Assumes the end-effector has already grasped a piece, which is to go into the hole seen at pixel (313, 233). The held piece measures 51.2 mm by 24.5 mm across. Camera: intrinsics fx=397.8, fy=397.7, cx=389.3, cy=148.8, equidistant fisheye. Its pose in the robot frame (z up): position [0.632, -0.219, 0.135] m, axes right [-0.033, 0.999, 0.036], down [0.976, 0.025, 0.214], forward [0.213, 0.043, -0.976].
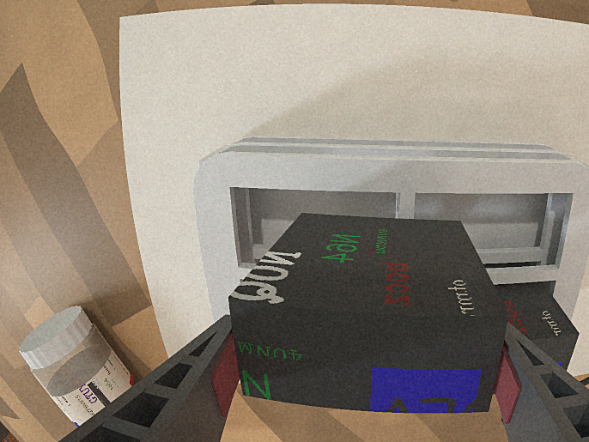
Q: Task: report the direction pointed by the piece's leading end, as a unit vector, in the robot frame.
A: [0.10, 0.06, -0.99]
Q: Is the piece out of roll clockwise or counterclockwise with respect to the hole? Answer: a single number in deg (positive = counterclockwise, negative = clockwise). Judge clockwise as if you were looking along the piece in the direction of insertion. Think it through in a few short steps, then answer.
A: Across its leading end, its midline runs from [302, 247] to [457, 255]
Matched to the hole, that would run from [302, 248] to [457, 255]
So it's rolled about 1° clockwise
Answer: -1
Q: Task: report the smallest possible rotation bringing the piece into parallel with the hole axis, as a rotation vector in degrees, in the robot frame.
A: [-4, 6, 0]
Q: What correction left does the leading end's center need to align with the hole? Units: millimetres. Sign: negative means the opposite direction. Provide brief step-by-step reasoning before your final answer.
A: Leading end at [379, 253], hole at [313, 233]
Gap along the axis ≈ 7.3 mm
Pushed straight in, it lands at [378, 243]
Its miss has a component of 66.3 px right
Scale that way ≈ 2.93 px/mm
Offset = 66.3 / 2.93 = 22.6 mm
Answer: 22.6
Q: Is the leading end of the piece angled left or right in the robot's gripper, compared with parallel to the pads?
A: Right
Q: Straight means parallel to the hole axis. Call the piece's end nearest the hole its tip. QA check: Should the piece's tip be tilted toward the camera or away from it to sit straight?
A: The tip should be tilted 5° toward the camera.
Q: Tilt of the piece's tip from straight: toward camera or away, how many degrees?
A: Away, 5°
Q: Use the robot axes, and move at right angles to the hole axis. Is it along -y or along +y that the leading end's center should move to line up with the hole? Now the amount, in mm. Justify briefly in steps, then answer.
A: Move right ≈ -22.6 mm, along [0.14, 0.99, 0.00]
Move to the far side ≈ 0.2 mm, along [0.99, -0.14, 0.00]
y: -22.6 × 0.99 + 0.2 × -0.14 = -22.4 mm
Answer: -y, 22.4 mm
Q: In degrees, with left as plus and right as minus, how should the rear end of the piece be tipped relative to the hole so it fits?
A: -4°
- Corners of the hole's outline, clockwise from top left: [229, 186], [400, 192], [396, 275], [238, 267]
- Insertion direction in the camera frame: [-0.04, -0.21, 0.98]
